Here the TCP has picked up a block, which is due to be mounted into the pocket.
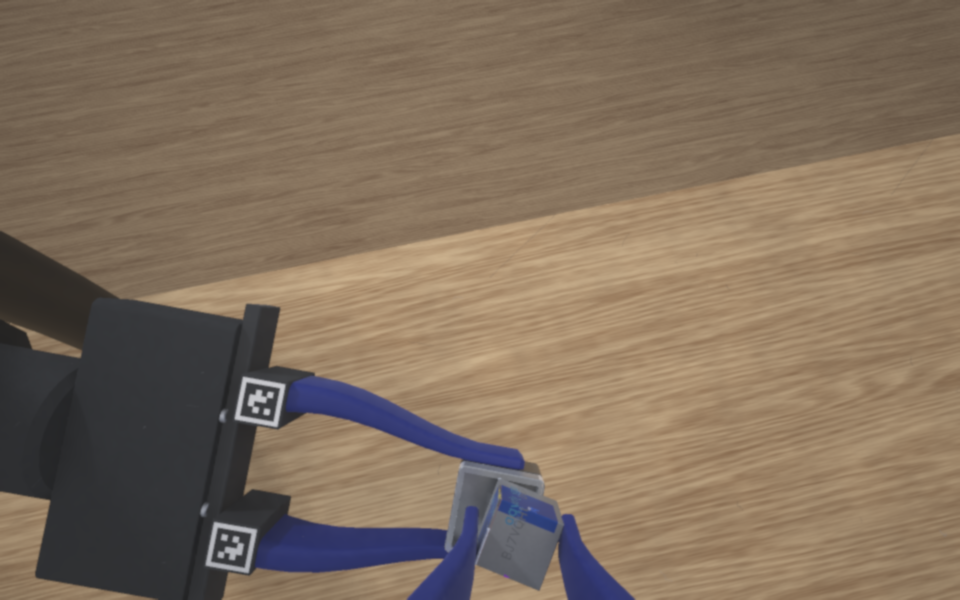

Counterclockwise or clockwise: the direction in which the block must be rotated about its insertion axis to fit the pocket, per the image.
counterclockwise

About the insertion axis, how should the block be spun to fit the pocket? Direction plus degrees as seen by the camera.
CCW 10.8°

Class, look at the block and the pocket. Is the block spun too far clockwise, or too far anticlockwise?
clockwise

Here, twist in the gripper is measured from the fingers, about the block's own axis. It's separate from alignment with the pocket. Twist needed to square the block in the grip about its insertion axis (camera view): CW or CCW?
CCW

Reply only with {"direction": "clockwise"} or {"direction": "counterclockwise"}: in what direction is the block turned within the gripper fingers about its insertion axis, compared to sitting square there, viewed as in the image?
{"direction": "clockwise"}

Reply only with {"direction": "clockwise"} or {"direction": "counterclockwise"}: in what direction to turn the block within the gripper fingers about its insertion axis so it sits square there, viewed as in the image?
{"direction": "counterclockwise"}

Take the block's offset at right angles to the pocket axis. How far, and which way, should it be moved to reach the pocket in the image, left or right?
7.7 mm left
